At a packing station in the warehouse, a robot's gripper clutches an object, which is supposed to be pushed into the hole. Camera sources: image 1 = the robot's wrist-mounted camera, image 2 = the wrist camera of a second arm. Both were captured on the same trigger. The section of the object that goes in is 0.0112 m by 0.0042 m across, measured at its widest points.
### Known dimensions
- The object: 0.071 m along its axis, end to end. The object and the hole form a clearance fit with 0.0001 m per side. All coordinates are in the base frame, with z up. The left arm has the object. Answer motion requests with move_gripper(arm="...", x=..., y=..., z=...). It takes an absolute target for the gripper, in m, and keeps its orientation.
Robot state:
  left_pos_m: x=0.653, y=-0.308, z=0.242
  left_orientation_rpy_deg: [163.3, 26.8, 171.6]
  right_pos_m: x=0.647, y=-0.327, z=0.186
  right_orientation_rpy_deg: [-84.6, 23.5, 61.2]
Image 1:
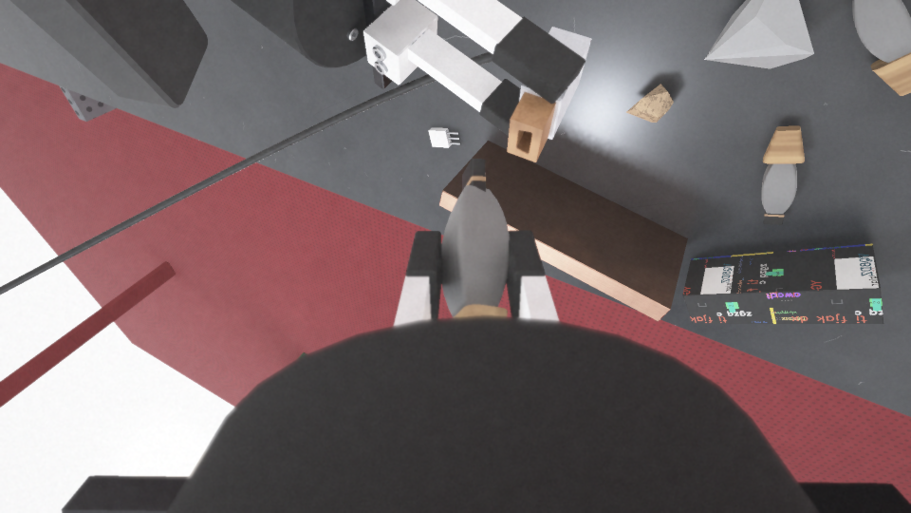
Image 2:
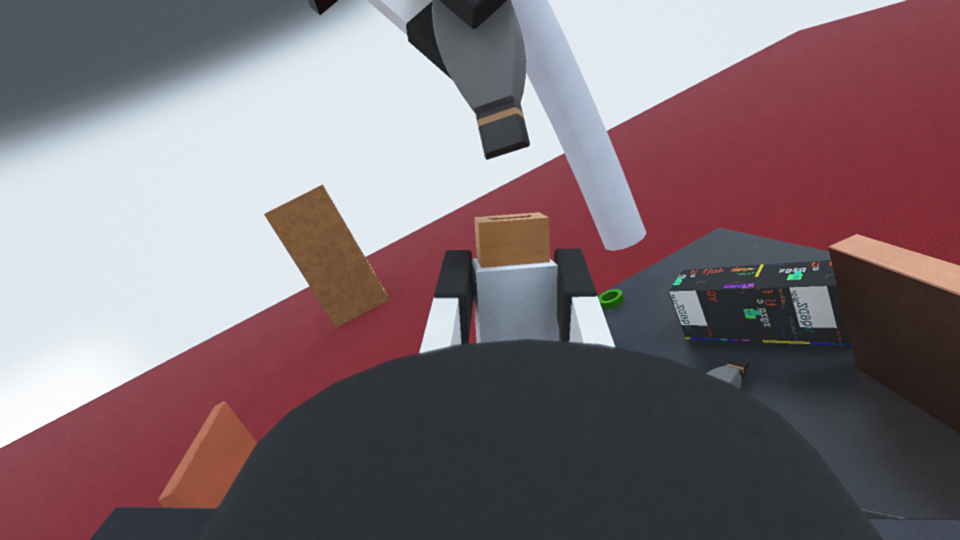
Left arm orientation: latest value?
[163.3, 26.8, 171.6]
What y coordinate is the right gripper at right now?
-0.327 m
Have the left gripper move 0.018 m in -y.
move_gripper(arm="left", x=0.653, y=-0.326, z=0.242)
